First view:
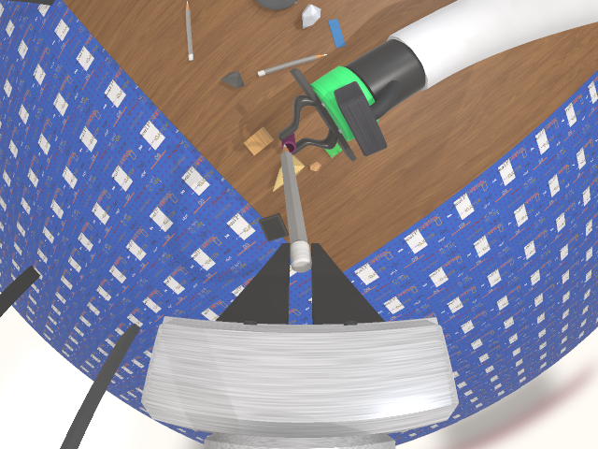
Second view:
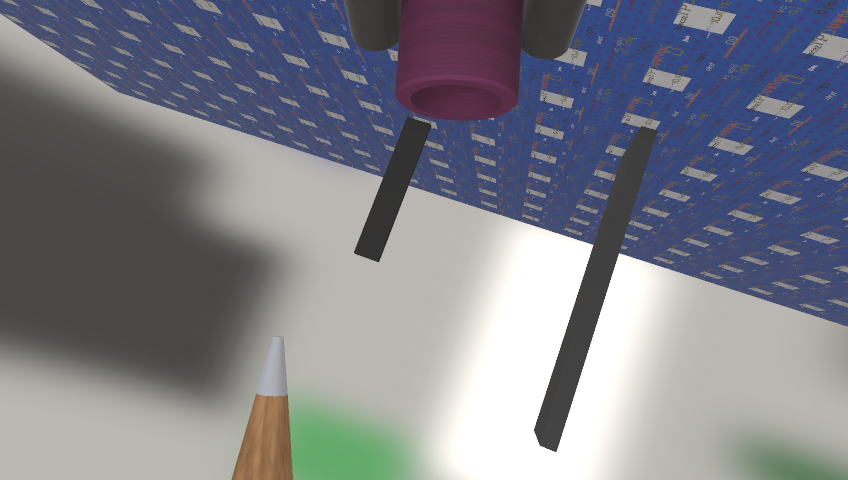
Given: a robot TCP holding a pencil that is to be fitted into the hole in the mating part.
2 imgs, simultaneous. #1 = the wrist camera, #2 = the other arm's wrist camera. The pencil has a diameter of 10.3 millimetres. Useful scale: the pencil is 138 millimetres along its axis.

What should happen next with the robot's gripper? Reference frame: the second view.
Swing the pencil's tail end 3 deg away from the camera, pivoting on its leading end. Move the pencil 17.3 mm right and 3.4 mm away from the camera. Then guide it straight in.
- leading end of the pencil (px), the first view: (284, 145)
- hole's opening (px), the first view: (288, 148)
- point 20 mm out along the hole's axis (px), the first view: (289, 157)
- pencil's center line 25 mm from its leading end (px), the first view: (286, 157)
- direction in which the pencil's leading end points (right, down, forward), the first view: [-0.10, -0.65, 0.75]
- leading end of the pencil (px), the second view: (278, 336)
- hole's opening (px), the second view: (455, 102)
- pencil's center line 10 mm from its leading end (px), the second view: (267, 438)
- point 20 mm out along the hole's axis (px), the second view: (445, 272)
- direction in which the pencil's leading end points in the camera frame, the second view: [0.07, -0.99, 0.15]
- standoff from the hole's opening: 27.9 mm
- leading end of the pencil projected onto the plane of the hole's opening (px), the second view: (302, 75)
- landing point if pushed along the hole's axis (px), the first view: (284, 132)
